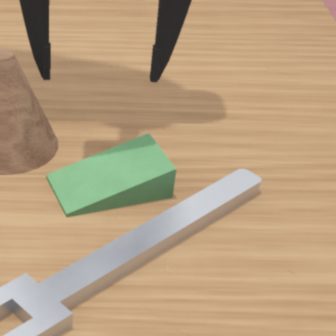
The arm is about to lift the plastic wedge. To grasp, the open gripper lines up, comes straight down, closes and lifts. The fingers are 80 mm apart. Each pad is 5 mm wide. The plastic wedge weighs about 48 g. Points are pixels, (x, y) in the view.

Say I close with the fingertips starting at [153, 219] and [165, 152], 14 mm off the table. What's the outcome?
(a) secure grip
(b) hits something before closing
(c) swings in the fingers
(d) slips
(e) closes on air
d
